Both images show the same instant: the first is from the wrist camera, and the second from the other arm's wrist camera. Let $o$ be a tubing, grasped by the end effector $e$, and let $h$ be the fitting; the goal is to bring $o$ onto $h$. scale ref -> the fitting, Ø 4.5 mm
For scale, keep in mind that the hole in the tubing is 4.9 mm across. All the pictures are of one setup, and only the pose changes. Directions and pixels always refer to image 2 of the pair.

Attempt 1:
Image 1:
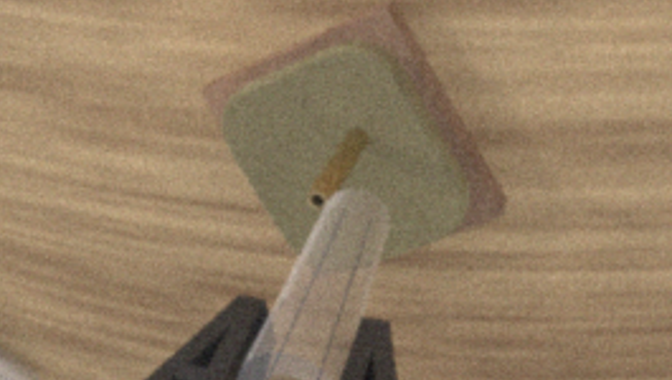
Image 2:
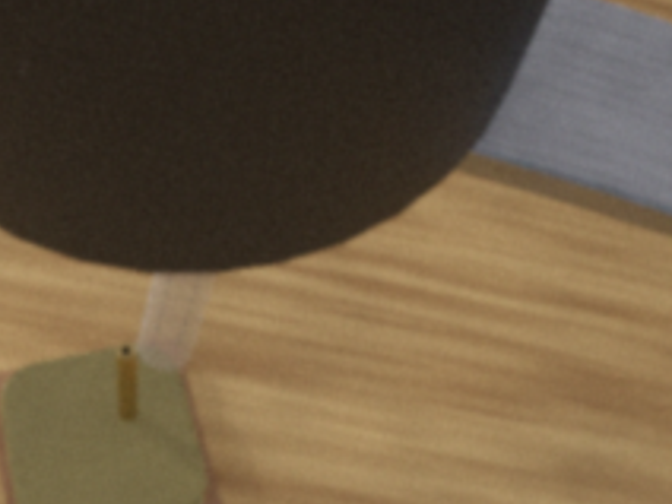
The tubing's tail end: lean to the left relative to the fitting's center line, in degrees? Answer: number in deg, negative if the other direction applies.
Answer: -8.9

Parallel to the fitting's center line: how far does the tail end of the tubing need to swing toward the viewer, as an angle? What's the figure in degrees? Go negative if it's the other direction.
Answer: 6.4
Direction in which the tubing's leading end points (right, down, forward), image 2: [-0.16, 0.56, 0.81]

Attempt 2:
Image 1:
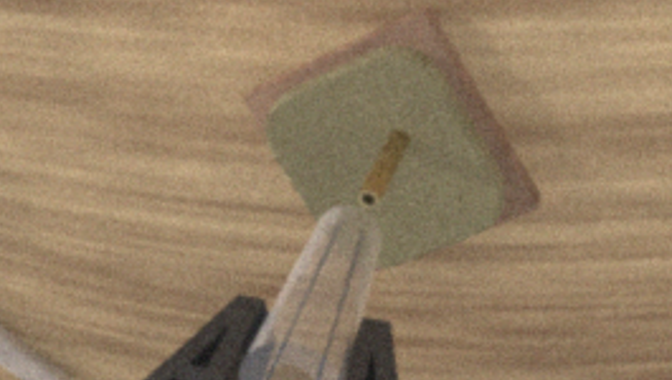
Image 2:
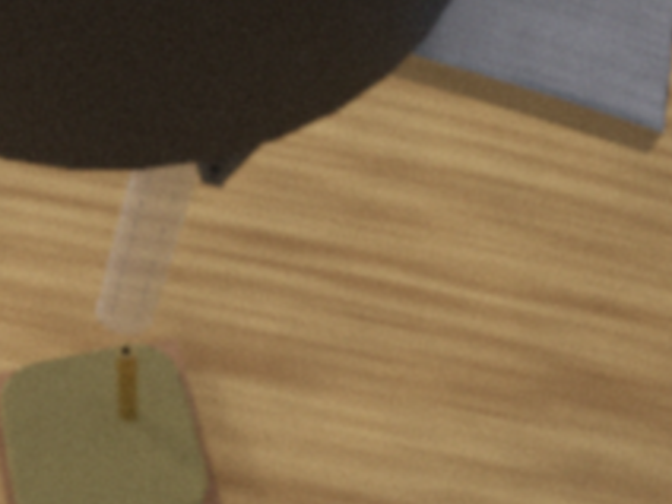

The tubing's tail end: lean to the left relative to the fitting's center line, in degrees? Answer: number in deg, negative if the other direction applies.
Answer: -12.1

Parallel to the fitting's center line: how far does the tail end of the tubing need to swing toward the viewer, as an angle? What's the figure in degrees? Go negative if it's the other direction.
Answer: 10.2
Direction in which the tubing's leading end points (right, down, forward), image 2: [-0.21, 0.61, 0.76]

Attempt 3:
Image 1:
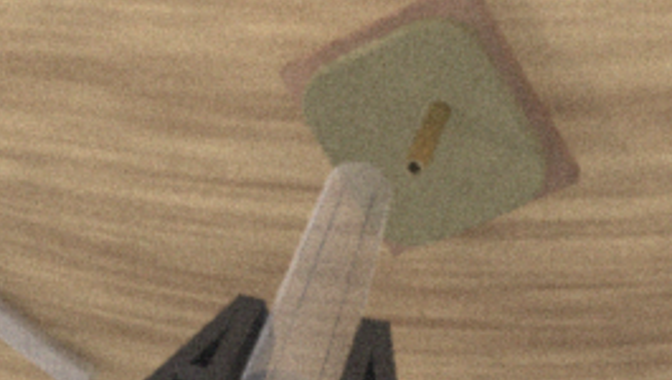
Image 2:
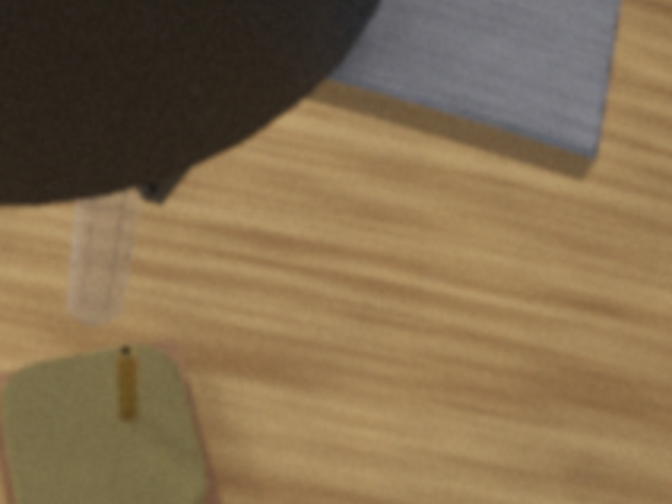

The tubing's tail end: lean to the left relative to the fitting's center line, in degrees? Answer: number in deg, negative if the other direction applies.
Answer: -6.2

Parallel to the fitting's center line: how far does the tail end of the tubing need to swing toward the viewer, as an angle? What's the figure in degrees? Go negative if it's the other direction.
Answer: -0.7
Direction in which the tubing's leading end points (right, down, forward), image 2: [-0.11, 0.46, 0.88]

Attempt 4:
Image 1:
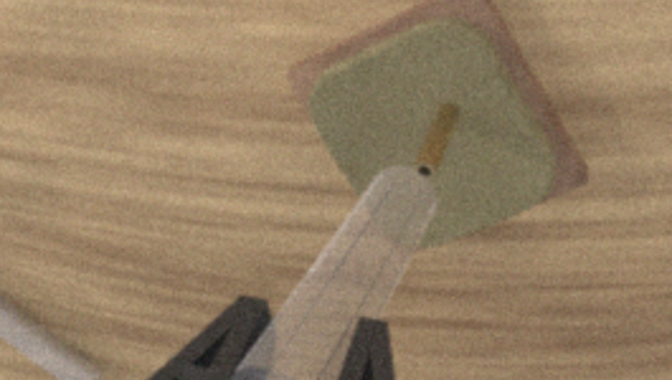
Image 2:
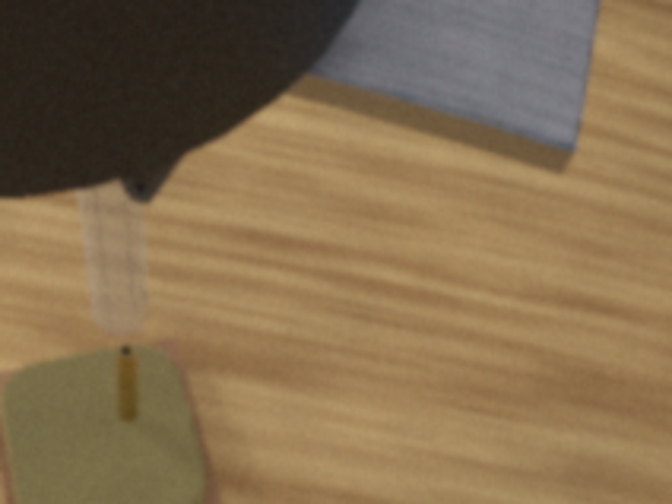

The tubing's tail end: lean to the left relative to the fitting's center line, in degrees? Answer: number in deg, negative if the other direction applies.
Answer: 2.2

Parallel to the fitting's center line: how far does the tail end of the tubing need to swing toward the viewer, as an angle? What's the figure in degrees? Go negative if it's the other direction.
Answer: 3.0
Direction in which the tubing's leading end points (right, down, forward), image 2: [0.03, 0.51, 0.86]
